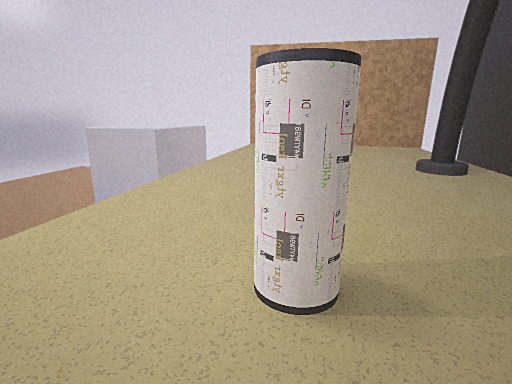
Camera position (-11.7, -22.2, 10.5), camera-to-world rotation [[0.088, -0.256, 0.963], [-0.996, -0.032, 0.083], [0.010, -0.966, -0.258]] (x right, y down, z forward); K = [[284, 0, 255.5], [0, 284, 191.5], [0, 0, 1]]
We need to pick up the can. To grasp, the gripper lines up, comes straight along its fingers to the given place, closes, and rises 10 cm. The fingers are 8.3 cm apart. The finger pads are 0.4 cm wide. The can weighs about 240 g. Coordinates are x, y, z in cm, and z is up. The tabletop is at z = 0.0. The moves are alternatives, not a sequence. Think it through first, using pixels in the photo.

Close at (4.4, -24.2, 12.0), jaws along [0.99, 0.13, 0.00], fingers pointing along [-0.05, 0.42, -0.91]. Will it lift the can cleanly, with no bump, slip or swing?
Open fingertips: (304, 94) and (348, 78)
Their height above the table: 12.0 cm
Way in: clear.
The fingers overlap it by 1.6 cm from their tips.
Width at the pads: 5.1 cm
Once gripped, the pads press on it about 15° from head-on.
Weight: about 240 g
Center of mass: (300, 185)
The pads can hold that.
Answer: Yes

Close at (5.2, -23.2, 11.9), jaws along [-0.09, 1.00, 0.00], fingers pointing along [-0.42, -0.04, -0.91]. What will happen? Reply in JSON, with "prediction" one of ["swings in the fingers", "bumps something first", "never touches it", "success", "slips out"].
Open fingertips: (226, 91) and (375, 93)
Their height above the table: 11.9 cm
Way in: clear.
The fingers overlap it by 1.8 cm from their tips.
Width at the pads: 5.1 cm
Once gripped, the pads press on it about 10° from head-on.
Weight: about 240 g
Center of mass: (300, 185)
The pads can hold that.
Answer: {"prediction": "success"}

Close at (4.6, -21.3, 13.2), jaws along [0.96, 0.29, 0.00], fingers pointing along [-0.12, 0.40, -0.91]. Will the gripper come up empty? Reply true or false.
Open fingertips: (252, 75) and (293, 47)
Their height above the table: 13.2 cm
Way in: clear.
The fingers overlap it by 0.4 cm from their tips.
They meet a corner or a slope.
That's too steep for friction to hold.
Answer: true
